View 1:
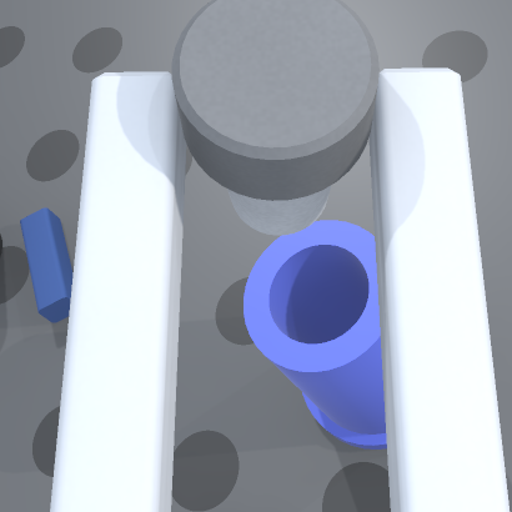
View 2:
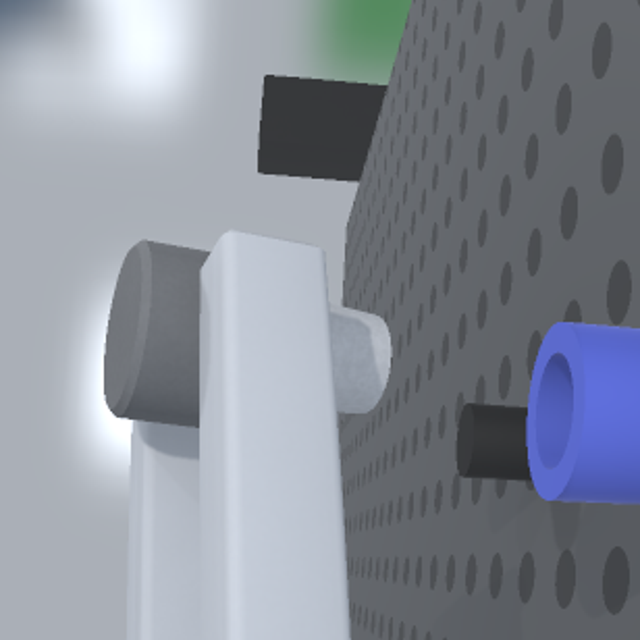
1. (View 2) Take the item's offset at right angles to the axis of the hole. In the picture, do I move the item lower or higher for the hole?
Move it lower in the picture.

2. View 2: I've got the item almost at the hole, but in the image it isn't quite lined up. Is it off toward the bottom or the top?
top

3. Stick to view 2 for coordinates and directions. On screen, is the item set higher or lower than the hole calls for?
higher

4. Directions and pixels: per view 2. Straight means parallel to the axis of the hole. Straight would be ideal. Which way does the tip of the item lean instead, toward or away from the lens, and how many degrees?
Away from the lens, 20°

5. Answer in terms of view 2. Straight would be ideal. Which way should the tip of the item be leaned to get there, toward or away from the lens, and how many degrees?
Toward the lens, 20°

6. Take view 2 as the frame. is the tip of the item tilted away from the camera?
yes

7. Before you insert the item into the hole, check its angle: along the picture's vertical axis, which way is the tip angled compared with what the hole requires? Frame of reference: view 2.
Down

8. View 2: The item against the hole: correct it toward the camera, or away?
away

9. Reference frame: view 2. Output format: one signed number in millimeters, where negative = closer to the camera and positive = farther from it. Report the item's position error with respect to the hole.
-1
